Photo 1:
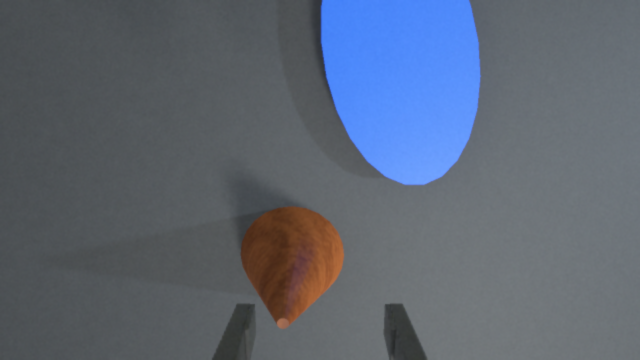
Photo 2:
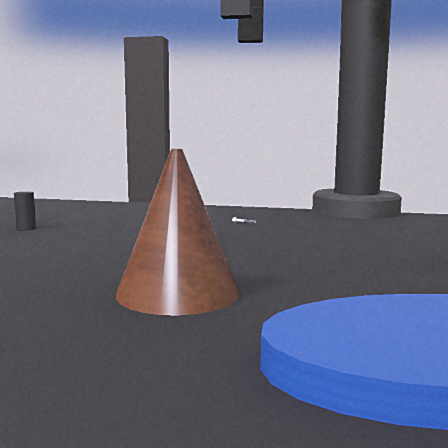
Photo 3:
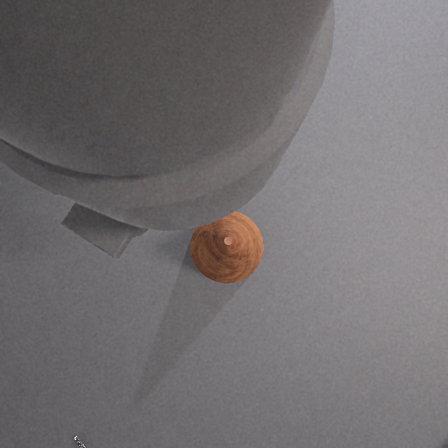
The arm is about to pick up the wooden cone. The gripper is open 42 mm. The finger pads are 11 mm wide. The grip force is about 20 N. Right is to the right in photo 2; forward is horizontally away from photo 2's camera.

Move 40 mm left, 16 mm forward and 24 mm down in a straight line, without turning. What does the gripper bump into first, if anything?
Nothing
